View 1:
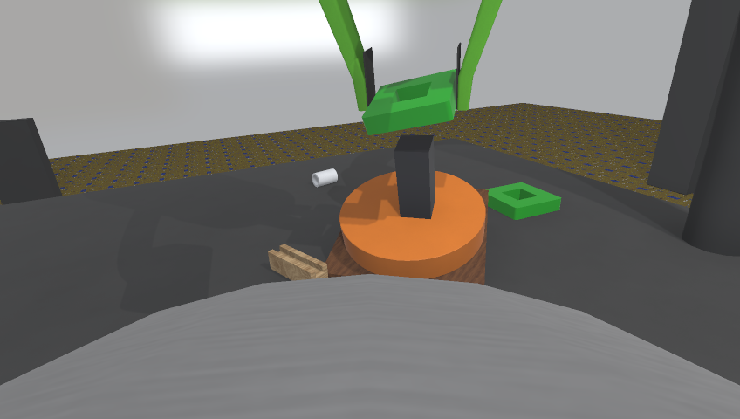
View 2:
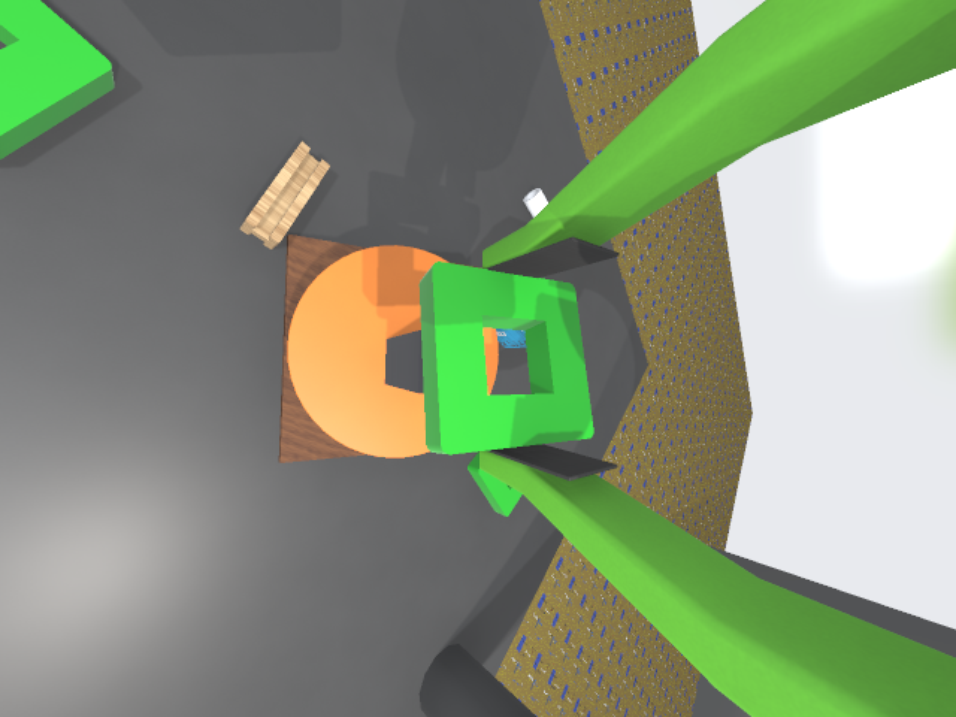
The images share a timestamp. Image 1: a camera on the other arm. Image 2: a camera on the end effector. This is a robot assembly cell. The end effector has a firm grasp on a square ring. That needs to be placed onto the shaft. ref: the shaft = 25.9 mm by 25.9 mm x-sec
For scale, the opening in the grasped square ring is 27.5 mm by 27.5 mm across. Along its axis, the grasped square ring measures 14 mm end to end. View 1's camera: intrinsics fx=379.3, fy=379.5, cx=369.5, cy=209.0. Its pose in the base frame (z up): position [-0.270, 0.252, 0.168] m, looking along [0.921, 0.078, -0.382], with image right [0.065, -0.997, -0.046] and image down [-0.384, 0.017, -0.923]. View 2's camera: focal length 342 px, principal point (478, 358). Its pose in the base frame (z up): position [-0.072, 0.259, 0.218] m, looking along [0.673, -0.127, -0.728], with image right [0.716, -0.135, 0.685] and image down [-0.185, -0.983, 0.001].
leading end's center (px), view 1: (415, 110)
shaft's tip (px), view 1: (414, 143)
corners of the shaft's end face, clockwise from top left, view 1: (400, 134), (433, 135), (428, 152), (393, 151)
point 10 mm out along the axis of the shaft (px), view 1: (413, 131)
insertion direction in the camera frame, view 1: [0.12, 0.78, 0.61]
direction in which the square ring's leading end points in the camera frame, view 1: [0.30, 0.78, 0.54]
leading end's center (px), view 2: (499, 362)
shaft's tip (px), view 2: (448, 362)
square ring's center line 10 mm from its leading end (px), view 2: (513, 357)
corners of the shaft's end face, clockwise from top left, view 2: (420, 329), (476, 334), (475, 392), (418, 393)
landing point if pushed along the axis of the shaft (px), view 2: (474, 362)
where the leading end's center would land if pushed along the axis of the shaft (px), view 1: (416, 135)

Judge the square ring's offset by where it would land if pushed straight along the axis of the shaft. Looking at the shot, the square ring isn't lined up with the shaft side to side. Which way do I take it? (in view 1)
Left

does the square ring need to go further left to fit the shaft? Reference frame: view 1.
yes

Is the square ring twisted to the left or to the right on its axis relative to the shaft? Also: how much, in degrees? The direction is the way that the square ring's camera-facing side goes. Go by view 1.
0.5° right

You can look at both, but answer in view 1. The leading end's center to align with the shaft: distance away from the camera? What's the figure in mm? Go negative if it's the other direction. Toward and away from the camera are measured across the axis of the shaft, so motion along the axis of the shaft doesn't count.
-12.2

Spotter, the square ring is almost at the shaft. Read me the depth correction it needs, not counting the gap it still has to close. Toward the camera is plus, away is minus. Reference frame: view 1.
+12.2 mm

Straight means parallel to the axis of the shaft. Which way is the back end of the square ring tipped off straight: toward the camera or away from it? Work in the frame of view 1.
The back end is tipped away from the camera.

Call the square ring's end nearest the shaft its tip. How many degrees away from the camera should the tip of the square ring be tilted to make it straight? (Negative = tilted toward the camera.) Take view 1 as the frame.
2.4°

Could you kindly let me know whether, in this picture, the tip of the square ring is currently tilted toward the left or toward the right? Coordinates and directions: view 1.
The tip is tilted toward the right.

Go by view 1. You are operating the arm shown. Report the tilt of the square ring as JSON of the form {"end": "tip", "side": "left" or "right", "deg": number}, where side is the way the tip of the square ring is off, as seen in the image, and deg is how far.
{"end": "tip", "side": "right", "deg": 10.6}

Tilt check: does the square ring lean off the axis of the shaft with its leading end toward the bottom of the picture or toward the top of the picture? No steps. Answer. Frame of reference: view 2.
down
